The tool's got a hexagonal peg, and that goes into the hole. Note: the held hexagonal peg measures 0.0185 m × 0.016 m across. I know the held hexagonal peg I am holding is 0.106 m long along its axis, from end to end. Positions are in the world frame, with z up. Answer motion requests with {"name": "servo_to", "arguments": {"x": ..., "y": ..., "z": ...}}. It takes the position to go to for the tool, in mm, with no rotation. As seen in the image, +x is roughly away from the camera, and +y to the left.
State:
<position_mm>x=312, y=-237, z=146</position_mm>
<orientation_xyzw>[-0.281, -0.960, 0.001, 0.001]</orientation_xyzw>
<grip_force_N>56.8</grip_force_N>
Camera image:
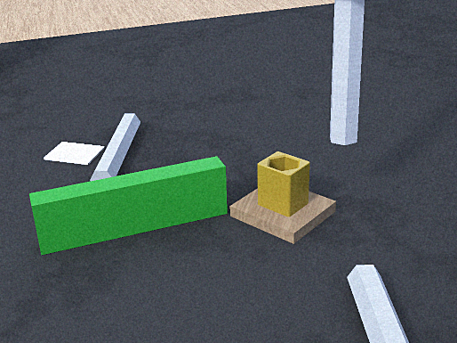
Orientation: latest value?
[-0.281, -0.960, 0.001, 0.001]
